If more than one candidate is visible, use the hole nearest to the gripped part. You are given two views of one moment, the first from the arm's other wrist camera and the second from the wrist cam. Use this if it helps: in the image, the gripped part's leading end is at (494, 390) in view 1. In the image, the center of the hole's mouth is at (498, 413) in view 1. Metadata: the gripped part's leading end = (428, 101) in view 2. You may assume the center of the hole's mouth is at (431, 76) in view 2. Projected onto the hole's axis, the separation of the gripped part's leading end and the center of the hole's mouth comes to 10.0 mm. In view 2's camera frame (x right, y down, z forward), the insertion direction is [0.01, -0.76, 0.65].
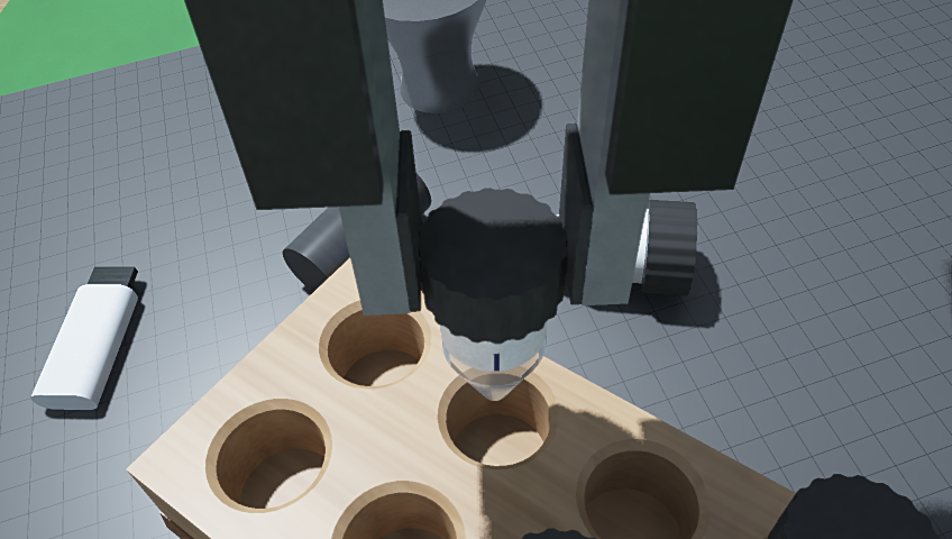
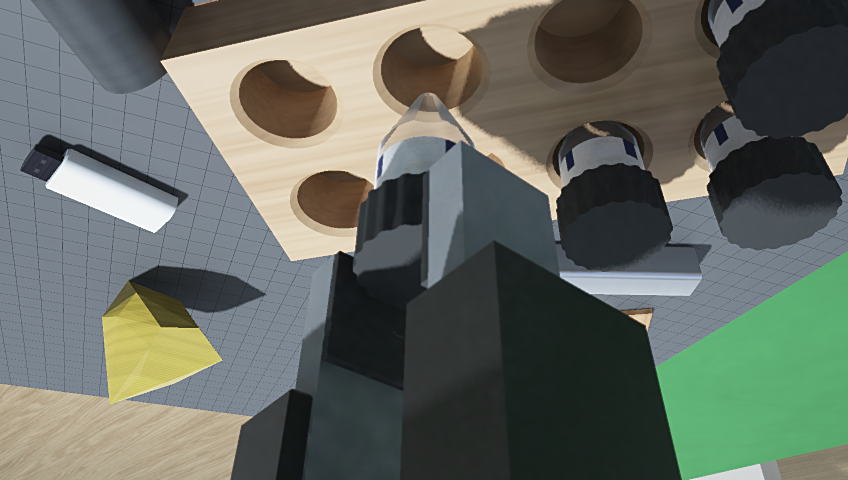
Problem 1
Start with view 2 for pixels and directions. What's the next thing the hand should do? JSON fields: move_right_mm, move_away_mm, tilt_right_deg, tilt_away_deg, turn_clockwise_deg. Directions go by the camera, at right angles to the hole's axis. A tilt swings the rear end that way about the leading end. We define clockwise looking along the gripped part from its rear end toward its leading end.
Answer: {"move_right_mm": 0.8, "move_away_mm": -0.3, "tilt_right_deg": 0, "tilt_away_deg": 0, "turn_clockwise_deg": 0}
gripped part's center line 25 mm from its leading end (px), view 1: (493, 328)
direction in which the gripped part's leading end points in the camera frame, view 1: [0.02, 0.65, 0.76]
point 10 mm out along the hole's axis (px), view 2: (431, 100)
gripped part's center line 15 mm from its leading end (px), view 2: (427, 142)
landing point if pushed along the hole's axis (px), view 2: (428, 77)
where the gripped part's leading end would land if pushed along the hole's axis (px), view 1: (495, 412)
